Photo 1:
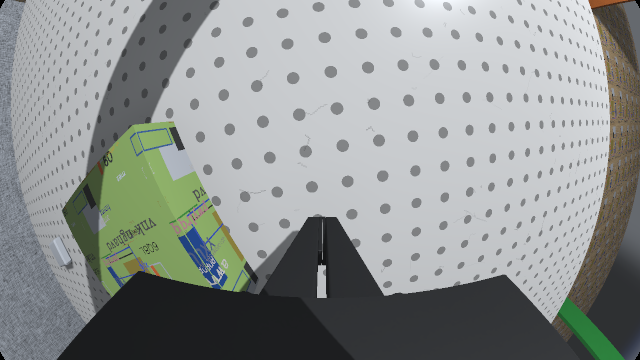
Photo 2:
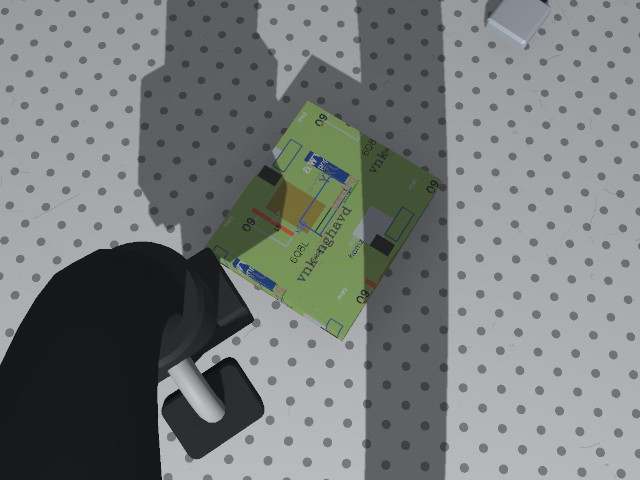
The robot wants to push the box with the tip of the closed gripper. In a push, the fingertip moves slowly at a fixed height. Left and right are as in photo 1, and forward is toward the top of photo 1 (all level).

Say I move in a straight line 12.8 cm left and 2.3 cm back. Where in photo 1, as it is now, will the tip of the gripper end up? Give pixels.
[149, 241]

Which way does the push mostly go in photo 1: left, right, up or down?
left

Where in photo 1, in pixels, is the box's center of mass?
[139, 246]

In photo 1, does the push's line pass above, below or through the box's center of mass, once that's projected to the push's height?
Through it

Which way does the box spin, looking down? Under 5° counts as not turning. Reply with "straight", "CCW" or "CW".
straight
